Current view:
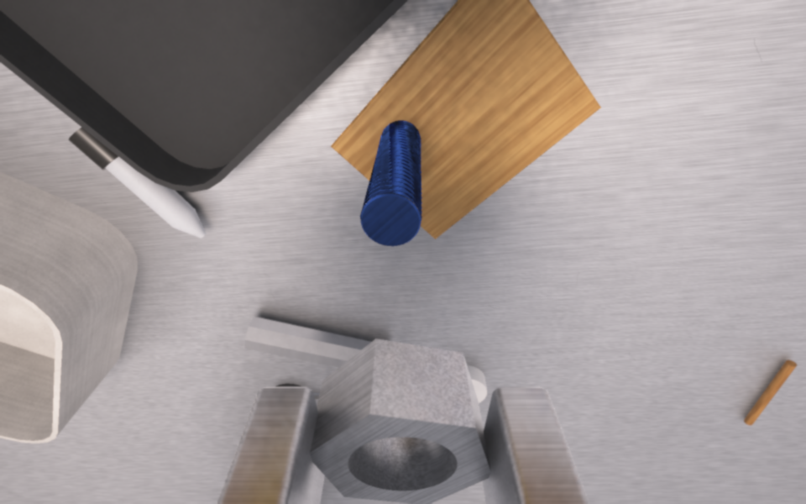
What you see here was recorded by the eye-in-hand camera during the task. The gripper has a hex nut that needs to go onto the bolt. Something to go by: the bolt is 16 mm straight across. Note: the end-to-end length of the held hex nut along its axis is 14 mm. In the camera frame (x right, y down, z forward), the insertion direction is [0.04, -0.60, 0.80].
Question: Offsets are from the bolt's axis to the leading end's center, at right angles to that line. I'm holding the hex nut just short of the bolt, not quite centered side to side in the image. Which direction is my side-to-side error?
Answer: Rightward.
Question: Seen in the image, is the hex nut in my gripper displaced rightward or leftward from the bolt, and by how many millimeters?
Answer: Rightward, 6 mm
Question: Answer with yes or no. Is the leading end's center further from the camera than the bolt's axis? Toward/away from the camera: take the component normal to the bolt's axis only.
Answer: Yes
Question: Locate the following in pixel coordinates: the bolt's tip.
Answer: (390, 222)
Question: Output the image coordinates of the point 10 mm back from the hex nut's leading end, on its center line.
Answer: (402, 443)
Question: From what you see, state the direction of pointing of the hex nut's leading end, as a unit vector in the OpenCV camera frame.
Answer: [0.00, -0.58, 0.81]
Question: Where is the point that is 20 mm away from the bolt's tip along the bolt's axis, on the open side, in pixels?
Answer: (384, 270)
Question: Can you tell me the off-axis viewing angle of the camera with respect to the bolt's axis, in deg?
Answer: 31 degrees
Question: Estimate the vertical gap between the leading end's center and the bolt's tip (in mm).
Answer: 40 mm
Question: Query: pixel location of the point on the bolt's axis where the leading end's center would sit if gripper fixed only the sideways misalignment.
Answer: (374, 344)
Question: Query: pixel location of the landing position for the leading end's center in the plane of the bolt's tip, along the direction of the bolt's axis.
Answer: (408, 262)
